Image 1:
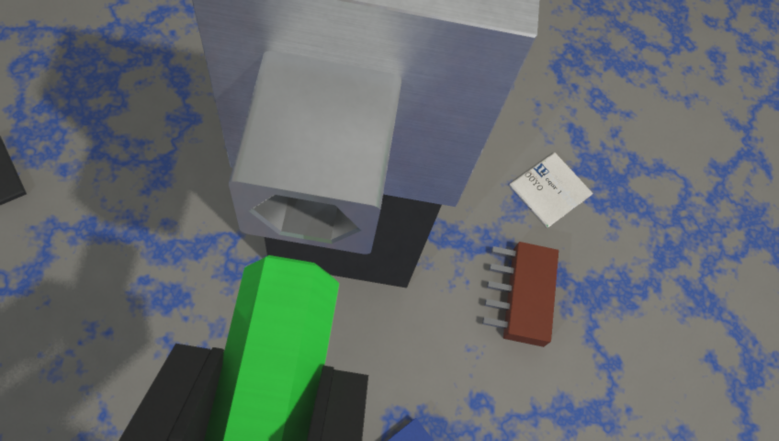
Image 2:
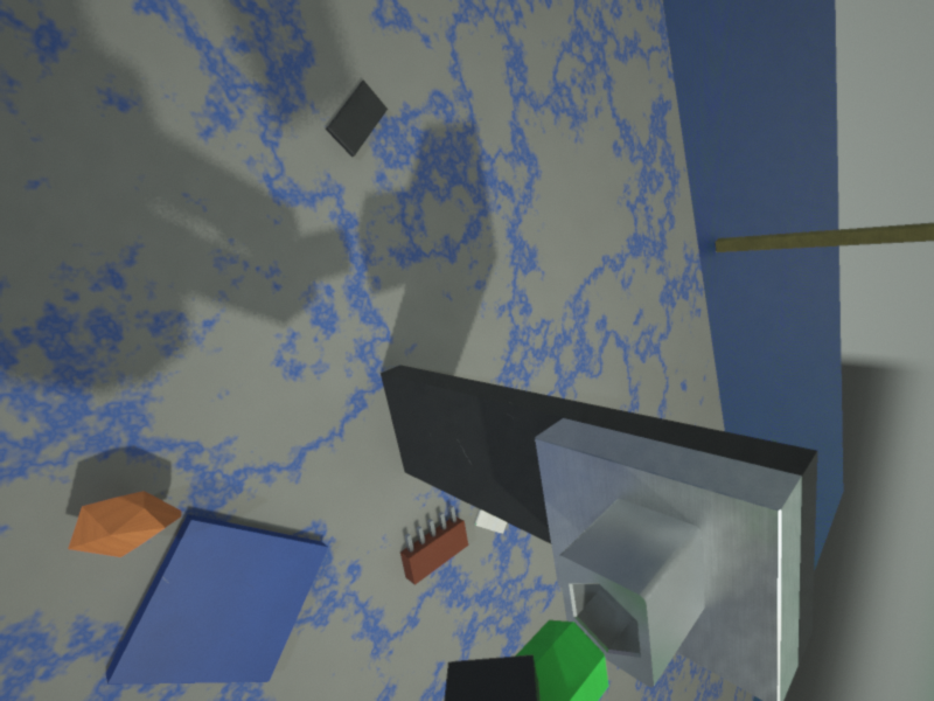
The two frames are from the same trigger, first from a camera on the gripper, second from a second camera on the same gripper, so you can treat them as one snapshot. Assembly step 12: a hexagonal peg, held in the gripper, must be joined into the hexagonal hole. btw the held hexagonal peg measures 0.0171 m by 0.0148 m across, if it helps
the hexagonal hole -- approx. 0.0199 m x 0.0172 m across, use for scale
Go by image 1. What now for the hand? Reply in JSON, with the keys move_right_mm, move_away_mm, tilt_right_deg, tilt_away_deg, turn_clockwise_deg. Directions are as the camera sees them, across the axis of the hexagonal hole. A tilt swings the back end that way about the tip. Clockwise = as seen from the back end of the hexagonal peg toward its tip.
{"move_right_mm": 0.3, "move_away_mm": 0.3, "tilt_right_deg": 0, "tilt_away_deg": 0, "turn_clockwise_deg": 0}

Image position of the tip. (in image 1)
x=292, y=272

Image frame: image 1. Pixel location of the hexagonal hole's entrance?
x=305, y=220

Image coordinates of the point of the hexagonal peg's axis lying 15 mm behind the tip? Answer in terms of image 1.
x=275, y=354

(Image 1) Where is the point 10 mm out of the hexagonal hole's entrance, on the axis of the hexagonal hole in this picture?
x=294, y=271

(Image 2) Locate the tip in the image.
x=579, y=649

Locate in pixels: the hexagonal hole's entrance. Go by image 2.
x=603, y=619

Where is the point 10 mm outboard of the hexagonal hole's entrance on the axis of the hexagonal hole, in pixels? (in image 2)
x=579, y=648

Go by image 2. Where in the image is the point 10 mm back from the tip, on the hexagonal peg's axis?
x=551, y=682

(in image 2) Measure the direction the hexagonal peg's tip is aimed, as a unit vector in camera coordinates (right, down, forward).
[0.72, -0.32, 0.61]

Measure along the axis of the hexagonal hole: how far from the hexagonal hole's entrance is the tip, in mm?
10.4 mm

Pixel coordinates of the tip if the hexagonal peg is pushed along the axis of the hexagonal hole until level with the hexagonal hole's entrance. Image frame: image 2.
x=604, y=618

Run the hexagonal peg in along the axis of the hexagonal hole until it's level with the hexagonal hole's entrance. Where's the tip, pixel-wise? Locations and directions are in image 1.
x=303, y=219
